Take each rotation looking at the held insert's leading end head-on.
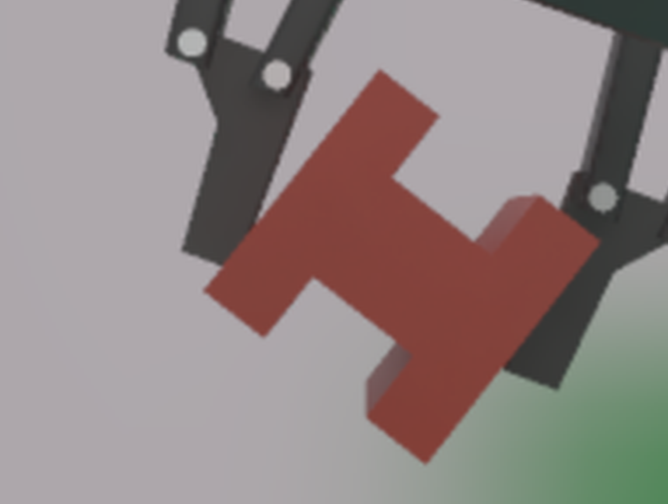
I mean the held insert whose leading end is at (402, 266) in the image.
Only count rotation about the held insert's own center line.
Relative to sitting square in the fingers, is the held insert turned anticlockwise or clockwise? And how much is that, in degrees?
18° clockwise

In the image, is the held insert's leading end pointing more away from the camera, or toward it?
toward
